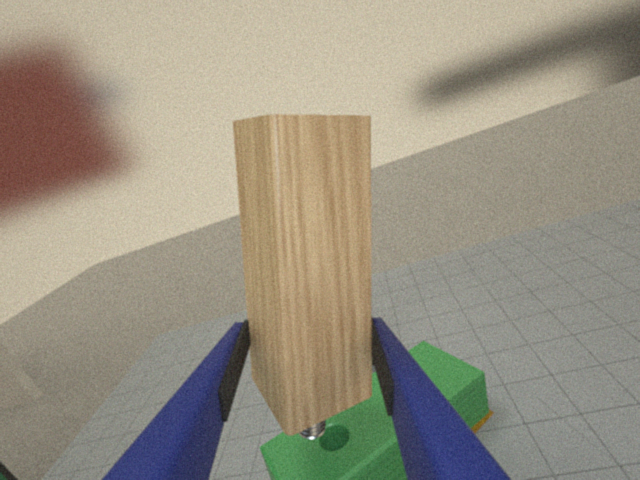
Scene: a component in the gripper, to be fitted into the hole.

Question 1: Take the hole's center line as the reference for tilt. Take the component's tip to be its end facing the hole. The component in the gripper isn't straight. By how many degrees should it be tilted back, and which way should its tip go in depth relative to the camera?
3°, tip toward the camera

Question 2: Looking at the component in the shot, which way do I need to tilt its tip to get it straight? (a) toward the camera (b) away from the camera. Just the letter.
a

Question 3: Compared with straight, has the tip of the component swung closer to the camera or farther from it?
farther

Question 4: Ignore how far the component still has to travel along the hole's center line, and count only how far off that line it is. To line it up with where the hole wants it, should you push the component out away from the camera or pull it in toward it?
Push out

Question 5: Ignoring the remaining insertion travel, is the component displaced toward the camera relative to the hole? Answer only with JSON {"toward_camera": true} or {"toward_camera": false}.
{"toward_camera": true}

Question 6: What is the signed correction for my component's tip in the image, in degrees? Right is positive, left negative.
11°

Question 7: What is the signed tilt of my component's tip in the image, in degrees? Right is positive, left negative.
-11°

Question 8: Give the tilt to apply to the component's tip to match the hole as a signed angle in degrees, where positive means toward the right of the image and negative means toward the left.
+11°

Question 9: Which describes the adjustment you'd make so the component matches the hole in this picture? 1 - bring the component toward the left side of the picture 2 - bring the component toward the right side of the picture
2
